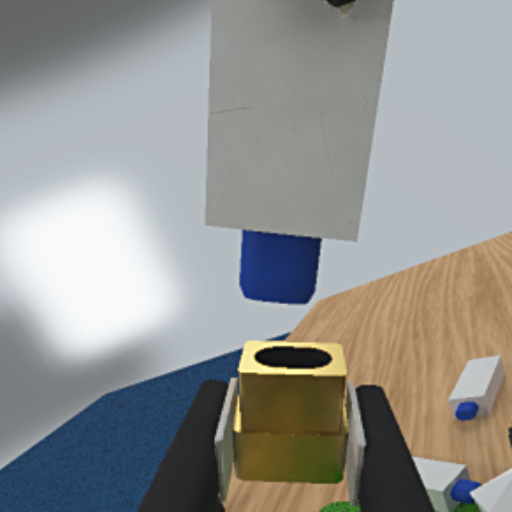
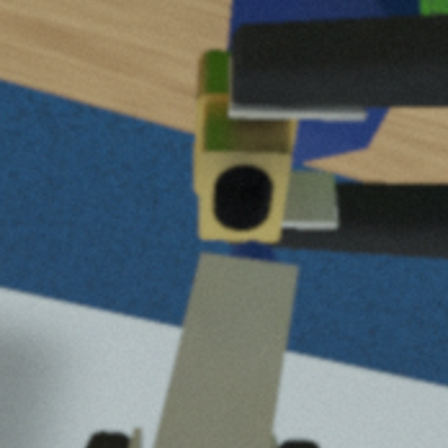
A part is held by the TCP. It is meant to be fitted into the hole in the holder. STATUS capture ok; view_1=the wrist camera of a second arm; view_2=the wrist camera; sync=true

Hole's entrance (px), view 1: [293, 357]
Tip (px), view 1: [276, 299]
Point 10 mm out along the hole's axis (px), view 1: [294, 307]
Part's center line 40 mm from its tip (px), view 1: [301, 18]
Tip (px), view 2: [252, 265]
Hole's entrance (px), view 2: [242, 199]
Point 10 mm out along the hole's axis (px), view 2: [241, 242]
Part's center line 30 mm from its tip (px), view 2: [225, 401]
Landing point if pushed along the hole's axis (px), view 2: [253, 214]
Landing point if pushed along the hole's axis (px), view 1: [275, 361]

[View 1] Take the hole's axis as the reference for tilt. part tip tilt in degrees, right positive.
-4

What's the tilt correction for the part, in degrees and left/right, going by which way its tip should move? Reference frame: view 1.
4° right

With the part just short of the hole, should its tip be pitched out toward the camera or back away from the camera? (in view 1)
Back away from the camera

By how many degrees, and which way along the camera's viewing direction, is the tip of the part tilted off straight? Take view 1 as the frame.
8° toward the camera

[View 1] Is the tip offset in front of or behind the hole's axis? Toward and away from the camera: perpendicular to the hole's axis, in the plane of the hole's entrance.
In front

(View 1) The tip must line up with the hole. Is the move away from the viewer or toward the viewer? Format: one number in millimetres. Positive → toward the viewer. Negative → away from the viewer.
-2.2
